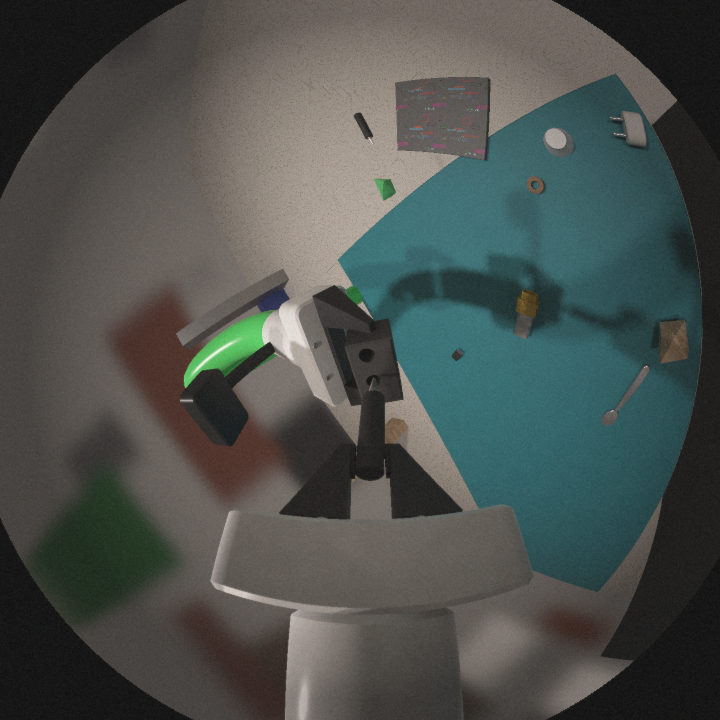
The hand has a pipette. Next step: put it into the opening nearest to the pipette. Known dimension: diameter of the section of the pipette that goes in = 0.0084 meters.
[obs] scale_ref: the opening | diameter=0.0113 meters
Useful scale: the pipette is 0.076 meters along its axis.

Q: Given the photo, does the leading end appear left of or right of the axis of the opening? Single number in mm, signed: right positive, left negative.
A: 0
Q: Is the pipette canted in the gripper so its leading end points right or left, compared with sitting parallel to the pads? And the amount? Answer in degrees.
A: 3 degrees right
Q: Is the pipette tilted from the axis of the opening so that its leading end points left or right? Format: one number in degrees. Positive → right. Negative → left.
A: +2
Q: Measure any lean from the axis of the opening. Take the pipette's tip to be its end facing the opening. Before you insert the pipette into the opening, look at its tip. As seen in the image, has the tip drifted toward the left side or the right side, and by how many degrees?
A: The right side, 2 degrees
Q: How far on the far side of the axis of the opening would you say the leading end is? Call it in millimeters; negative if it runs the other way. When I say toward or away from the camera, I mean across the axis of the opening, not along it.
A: -5
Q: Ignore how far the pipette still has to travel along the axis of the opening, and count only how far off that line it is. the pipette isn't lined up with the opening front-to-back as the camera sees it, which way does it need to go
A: back, away from the camera
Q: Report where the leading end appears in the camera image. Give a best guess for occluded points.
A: [374, 378]
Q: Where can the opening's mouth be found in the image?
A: [373, 381]
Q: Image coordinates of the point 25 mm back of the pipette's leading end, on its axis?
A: [373, 403]
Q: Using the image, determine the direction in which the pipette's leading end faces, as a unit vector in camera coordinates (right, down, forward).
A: [0.05, -0.56, 0.82]
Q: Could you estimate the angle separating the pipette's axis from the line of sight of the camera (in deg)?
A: 39
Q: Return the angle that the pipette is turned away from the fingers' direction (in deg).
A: 4
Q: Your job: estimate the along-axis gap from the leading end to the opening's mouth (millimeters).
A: 3
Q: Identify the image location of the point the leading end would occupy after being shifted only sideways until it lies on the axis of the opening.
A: [373, 383]
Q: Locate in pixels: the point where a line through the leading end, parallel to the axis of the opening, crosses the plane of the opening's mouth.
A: [374, 375]
